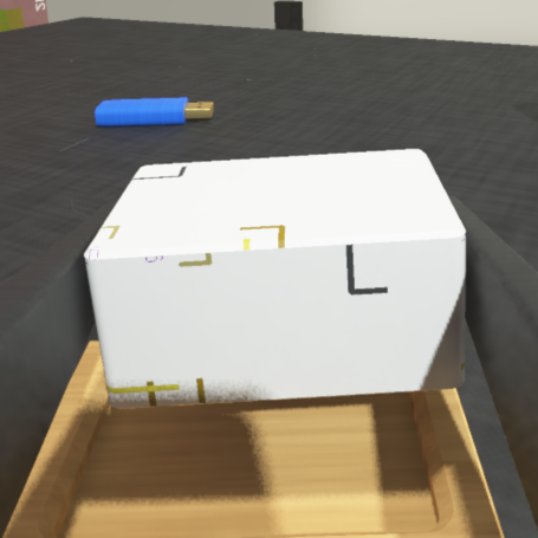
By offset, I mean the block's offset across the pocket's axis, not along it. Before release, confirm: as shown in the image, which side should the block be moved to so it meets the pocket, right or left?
Left
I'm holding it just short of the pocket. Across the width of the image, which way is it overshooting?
To the right.
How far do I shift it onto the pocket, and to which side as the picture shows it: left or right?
7 mm to the left
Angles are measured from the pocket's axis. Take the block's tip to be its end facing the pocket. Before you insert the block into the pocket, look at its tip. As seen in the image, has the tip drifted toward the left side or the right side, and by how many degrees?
The right side, 2.3 degrees
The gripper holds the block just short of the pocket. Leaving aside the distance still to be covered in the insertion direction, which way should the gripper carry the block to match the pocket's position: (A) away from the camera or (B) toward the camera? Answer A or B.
B
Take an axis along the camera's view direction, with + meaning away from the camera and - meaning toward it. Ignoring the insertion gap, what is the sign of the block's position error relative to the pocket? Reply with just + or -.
+
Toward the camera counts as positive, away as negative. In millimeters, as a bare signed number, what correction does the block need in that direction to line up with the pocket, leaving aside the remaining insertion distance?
9
